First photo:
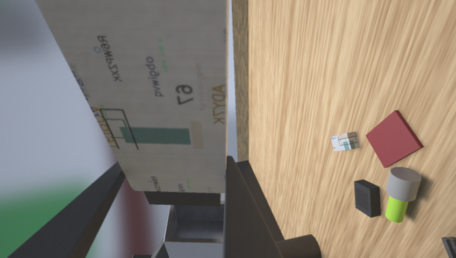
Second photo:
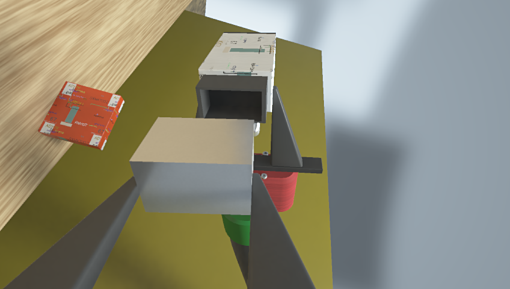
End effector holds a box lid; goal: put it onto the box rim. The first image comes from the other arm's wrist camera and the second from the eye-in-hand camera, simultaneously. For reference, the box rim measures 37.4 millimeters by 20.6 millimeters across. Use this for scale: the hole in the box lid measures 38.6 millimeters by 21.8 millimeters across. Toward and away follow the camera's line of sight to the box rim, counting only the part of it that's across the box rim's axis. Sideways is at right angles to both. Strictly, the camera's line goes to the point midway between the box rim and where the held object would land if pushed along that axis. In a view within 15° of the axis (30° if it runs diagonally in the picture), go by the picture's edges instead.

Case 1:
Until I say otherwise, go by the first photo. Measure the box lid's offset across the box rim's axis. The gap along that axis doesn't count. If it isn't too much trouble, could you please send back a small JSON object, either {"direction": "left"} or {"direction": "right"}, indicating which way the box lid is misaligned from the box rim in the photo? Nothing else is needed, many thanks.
{"direction": "right"}
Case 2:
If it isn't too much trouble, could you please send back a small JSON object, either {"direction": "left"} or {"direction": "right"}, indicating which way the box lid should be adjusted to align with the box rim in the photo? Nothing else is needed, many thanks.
{"direction": "left"}
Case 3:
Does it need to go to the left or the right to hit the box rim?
left
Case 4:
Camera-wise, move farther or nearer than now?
Farther
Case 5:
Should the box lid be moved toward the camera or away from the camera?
away from the camera
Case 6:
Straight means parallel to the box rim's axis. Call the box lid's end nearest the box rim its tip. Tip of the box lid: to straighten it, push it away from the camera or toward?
Away
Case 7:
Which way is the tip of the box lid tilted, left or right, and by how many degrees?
Right, 3 degrees
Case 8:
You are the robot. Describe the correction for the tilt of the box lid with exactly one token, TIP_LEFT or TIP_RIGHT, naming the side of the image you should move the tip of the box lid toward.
TIP_LEFT
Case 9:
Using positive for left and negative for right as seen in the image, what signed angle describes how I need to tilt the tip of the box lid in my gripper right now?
3°
